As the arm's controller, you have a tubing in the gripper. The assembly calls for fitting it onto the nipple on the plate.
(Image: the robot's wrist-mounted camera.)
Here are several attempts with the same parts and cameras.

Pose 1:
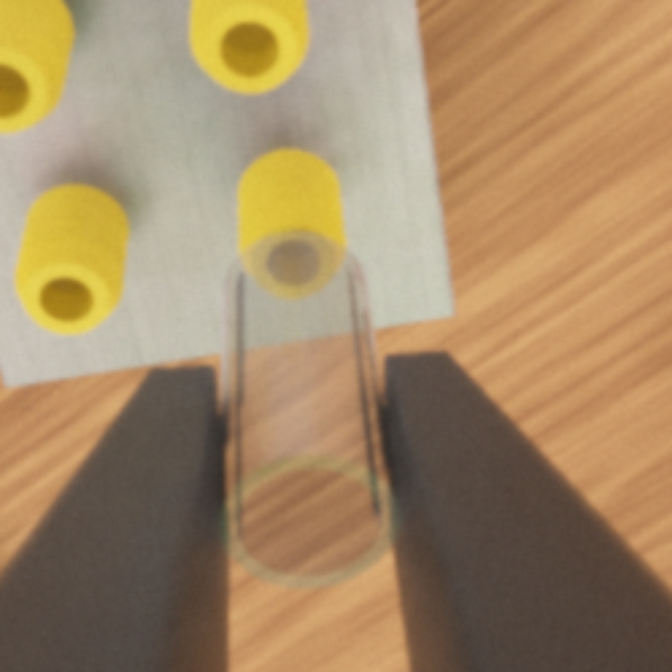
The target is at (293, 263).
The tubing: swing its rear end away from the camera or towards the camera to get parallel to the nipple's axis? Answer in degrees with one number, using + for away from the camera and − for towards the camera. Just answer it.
0
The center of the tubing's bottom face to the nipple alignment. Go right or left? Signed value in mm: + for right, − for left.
0
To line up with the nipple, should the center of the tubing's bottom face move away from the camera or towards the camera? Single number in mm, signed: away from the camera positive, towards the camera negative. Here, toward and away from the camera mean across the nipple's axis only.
0
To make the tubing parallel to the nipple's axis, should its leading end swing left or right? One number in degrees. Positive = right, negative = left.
0
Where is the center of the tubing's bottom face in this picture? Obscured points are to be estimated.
(295, 292)
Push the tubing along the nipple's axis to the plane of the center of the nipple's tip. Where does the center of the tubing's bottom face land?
(293, 263)

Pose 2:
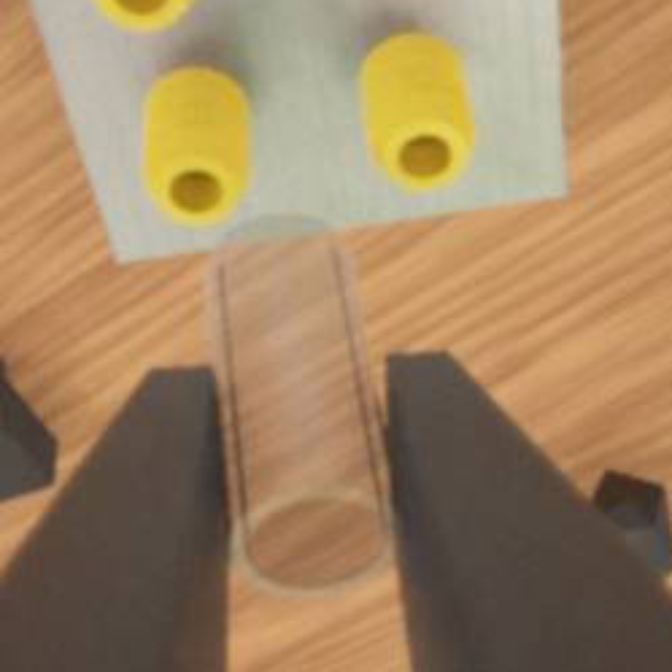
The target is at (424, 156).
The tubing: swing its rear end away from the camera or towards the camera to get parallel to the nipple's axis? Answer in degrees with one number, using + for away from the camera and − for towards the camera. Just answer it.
0
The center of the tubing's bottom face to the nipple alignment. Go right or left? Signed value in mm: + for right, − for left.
14
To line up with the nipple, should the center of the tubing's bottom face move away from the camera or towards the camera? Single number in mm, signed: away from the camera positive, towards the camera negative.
-3
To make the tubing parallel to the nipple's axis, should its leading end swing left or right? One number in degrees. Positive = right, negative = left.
3
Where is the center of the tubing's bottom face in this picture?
(278, 270)
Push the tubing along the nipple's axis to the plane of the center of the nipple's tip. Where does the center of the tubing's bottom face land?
(274, 195)

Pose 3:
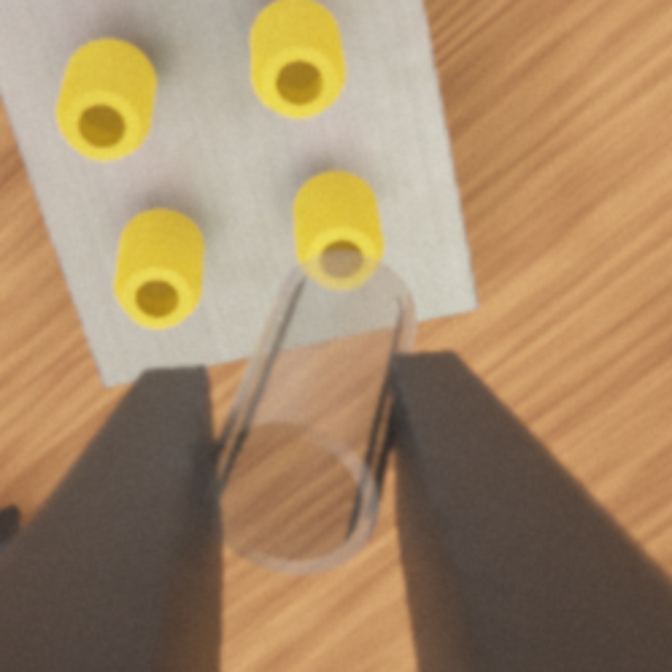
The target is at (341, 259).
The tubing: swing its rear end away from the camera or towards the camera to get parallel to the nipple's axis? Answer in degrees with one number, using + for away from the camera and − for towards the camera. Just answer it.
5
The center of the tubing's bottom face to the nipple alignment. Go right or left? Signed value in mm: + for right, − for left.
0
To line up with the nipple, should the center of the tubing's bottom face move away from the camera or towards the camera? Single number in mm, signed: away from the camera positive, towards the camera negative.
11
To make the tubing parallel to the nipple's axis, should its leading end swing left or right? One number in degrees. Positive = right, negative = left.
-11
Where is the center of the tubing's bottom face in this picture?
(345, 316)
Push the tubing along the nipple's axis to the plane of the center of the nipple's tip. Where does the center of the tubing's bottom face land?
(328, 172)

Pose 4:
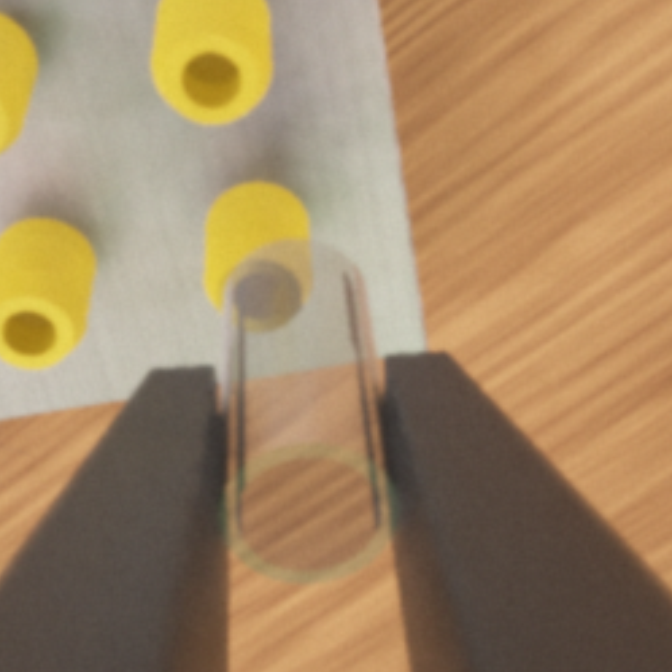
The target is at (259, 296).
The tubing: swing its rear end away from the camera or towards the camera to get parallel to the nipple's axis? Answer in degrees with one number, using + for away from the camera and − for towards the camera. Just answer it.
2
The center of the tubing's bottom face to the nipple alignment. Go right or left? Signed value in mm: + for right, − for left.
-3
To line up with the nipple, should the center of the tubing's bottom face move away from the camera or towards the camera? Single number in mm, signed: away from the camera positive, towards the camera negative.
0
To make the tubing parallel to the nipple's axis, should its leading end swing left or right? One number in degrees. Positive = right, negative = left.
0
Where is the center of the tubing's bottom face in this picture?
(296, 301)
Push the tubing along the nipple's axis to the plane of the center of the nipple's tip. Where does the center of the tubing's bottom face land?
(295, 291)

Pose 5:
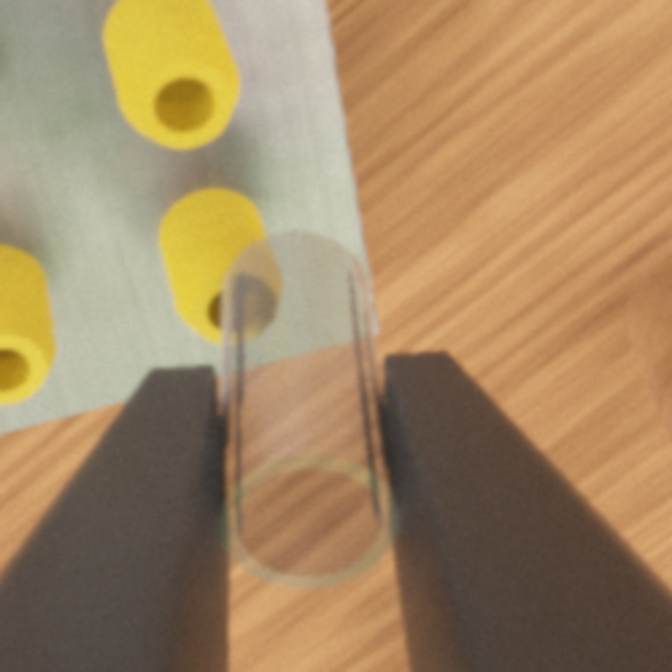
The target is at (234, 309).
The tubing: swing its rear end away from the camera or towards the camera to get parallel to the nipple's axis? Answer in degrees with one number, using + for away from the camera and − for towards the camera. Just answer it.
5
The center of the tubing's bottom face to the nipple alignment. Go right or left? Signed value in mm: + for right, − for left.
-6
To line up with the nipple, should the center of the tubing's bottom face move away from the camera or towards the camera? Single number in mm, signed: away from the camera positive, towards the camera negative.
1
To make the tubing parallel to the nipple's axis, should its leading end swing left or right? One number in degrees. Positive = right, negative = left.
-9
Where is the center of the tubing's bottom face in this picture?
(295, 292)
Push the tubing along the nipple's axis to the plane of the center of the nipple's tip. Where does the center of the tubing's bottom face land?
(292, 284)

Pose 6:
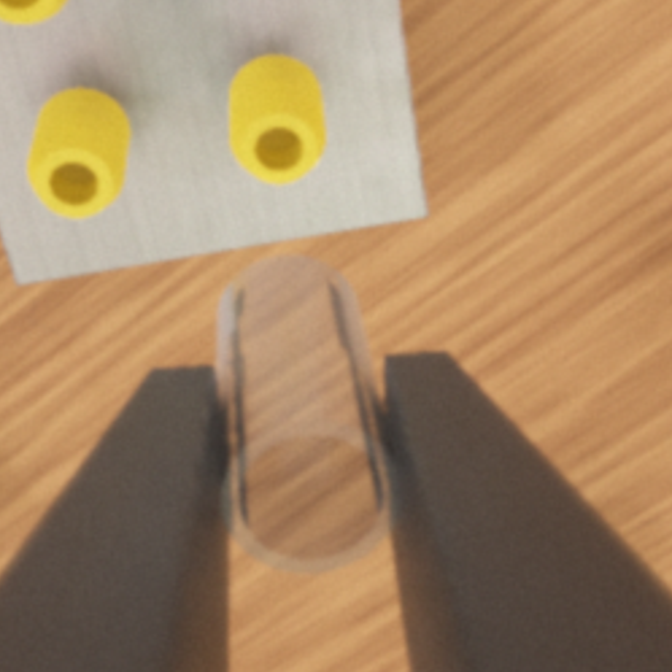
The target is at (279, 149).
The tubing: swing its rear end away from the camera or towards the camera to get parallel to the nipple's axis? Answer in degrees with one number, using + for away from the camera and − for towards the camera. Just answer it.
7
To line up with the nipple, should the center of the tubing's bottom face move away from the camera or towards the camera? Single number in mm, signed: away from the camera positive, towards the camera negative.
-5
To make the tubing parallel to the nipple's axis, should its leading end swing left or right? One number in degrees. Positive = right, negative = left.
1
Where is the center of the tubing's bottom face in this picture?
(288, 320)
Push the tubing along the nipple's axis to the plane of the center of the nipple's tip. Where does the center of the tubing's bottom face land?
(280, 195)

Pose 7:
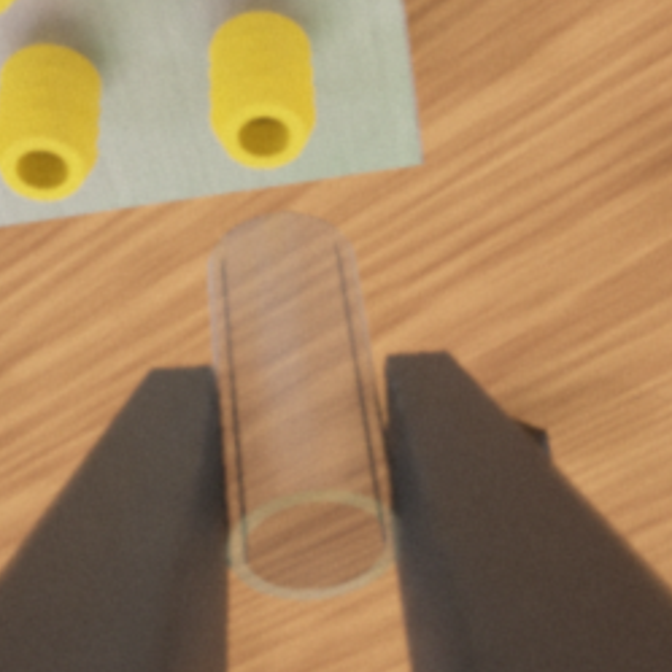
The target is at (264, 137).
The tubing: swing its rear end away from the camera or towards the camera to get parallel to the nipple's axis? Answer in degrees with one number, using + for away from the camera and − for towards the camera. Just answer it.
3
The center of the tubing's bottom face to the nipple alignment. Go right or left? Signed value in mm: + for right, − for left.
-1
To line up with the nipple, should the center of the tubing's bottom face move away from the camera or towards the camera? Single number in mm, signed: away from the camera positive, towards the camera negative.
-1
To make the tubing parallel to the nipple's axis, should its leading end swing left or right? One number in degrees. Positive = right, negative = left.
2
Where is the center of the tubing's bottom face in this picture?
(281, 267)
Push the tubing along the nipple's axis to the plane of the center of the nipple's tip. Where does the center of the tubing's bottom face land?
(275, 147)

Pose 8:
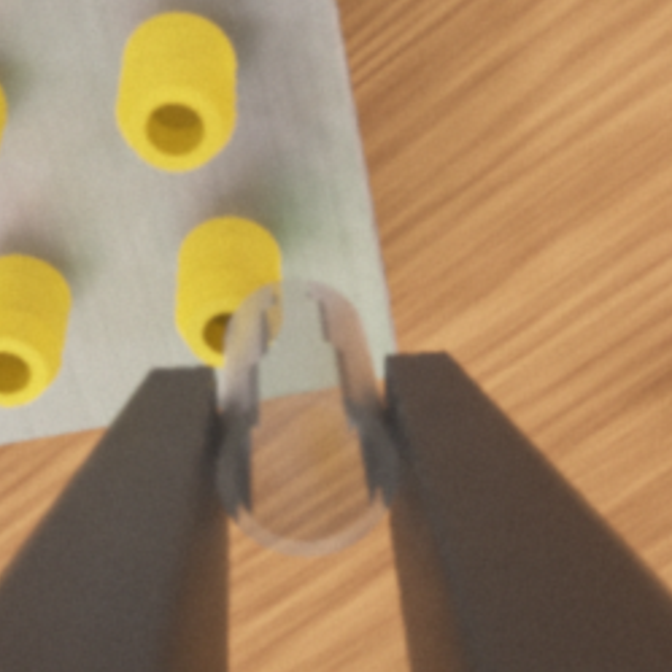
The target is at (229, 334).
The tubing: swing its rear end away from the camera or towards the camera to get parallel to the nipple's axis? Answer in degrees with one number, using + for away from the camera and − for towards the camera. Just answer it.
18
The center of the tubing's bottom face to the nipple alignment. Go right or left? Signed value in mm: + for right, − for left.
-6
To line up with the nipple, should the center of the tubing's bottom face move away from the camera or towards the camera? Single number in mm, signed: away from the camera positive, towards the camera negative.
0
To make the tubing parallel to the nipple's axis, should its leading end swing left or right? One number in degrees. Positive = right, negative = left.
0
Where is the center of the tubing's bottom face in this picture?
(296, 346)
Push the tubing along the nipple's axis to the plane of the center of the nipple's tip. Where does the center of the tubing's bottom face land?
(295, 333)
